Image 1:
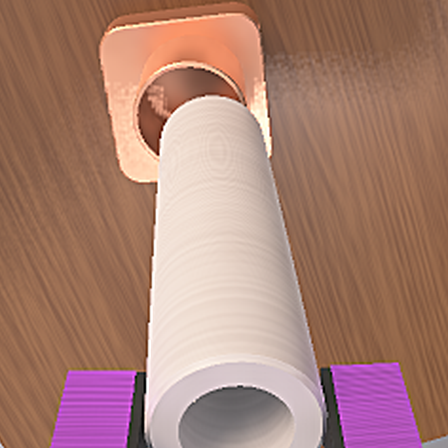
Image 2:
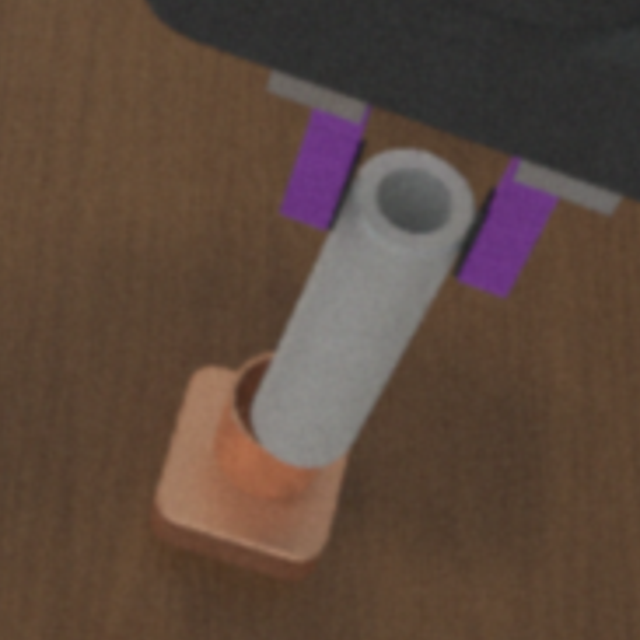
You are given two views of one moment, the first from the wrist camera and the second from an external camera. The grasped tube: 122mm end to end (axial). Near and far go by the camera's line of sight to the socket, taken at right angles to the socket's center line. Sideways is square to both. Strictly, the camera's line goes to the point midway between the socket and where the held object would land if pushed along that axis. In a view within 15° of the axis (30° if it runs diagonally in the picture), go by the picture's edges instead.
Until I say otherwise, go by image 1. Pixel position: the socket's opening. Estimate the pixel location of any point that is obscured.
(190, 117)
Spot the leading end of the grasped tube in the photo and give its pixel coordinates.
(212, 145)
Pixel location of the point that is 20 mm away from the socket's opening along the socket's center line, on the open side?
(187, 143)
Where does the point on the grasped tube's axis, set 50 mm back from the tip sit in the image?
(219, 226)
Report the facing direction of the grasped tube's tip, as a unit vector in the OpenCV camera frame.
[-0.04, -0.41, 0.91]
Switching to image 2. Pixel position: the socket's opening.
(286, 402)
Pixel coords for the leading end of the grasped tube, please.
(303, 420)
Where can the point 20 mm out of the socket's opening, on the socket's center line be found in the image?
(298, 370)
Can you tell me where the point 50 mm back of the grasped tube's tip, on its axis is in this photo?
(344, 339)
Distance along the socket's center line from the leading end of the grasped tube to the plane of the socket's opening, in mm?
5.8 mm
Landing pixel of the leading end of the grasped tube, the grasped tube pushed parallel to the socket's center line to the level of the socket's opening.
(299, 429)
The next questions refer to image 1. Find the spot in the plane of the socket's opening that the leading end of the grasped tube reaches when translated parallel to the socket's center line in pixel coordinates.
(212, 137)
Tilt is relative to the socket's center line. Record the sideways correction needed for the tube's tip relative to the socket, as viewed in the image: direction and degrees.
Right, 2°
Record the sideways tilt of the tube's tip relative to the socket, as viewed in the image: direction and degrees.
Left, 2°
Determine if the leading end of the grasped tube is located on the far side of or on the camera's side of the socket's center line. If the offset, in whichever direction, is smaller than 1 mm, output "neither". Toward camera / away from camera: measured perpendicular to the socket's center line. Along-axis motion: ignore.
far side
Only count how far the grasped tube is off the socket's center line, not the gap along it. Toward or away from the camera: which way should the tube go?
Toward the camera
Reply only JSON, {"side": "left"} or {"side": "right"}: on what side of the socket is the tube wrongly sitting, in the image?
{"side": "right"}
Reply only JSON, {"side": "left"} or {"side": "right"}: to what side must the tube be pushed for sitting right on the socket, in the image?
{"side": "left"}
